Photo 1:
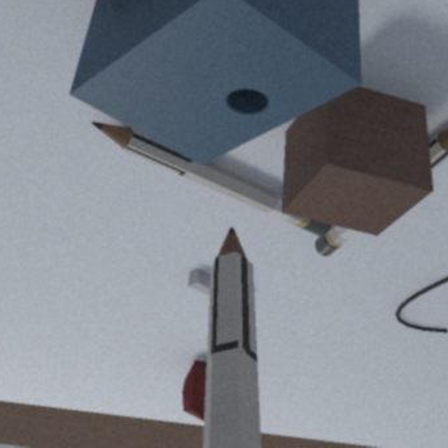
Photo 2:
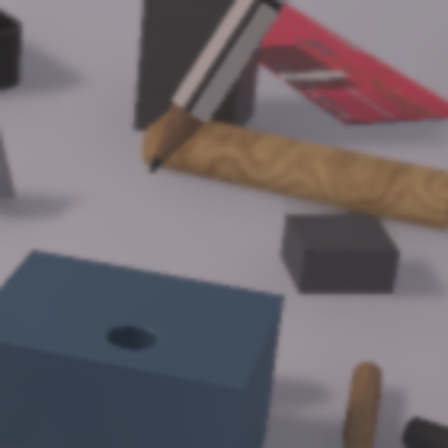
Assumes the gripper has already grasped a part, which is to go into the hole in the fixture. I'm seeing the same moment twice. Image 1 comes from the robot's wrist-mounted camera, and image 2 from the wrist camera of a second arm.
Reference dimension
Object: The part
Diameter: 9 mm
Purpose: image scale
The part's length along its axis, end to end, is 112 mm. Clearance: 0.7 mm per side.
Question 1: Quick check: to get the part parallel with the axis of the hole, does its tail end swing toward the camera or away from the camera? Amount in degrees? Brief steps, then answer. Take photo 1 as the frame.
If it were straight, the part would be seen about 64° from end-on
It's seen about 34° from end-on
Its tail end leans 64 - 34 = 30° toward the camera, so its leading end points away from the camera
Final answer: Away, 30°
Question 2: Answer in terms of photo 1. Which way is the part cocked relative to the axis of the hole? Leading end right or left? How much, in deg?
Left, 3°
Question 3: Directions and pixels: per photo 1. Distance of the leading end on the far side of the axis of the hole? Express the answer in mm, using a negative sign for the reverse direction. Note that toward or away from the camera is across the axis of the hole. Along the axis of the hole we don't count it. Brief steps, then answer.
Photo 1: leading end at x=231, y=228, hole at x=247, y=102
Photo 2: leading end at x=149, y=173, hole at x=132, y=336
Let g be the gap along the axis, d the offset away from photo 1's camera, and s the offset to the right in photo 1
s ≈ -0.9 mm
In photo 1 it looks 28.3 mm out along the axis: 0.81 g + 0.58 d = 28.3
In photo 2 it looks 0.9 mm across the axis (right is positive): -0.89 d + 0.45 s = 0.9
Solving: g = 36.0 mm, d = -1.5 mm
Final answer: -1.5
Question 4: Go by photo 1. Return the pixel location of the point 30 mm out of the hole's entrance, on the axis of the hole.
x=237, y=208
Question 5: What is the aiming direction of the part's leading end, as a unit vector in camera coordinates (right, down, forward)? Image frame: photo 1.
[0.00, -0.36, 0.93]
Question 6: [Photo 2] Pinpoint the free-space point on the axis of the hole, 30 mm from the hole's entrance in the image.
x=143, y=203
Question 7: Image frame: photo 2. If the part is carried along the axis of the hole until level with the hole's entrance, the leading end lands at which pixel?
x=136, y=333
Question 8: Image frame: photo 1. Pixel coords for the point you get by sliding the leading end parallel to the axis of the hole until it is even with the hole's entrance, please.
x=244, y=98
